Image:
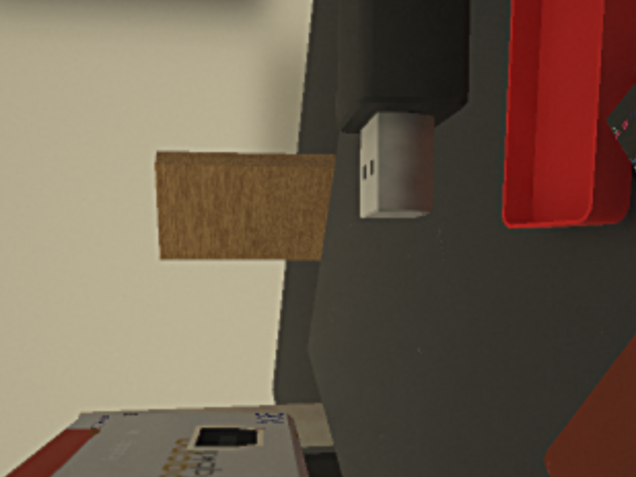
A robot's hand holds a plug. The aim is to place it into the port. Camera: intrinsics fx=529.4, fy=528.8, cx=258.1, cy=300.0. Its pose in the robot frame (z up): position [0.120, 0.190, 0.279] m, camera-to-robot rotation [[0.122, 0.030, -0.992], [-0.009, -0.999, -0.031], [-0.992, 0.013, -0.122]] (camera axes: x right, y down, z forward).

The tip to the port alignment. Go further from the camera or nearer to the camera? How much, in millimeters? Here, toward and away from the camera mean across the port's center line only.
3.1 mm nearer
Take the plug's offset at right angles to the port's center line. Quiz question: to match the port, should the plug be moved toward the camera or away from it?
Toward it
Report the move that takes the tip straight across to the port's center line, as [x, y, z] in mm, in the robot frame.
[-1.7, 0.2, 21.6]
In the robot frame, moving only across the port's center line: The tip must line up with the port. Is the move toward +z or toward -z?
+z
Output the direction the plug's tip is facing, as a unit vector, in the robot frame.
[-0.01, -1.00, 0.01]
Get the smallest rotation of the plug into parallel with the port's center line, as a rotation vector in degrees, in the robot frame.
[0, 0, 0]
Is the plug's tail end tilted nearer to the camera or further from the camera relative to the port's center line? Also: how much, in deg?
0 degrees
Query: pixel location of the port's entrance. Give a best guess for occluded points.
(227, 437)
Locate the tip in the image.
(396, 215)
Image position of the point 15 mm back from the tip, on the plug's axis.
(397, 96)
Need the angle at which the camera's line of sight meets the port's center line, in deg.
73
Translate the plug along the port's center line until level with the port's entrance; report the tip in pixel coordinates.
(393, 435)
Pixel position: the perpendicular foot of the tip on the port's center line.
(227, 214)
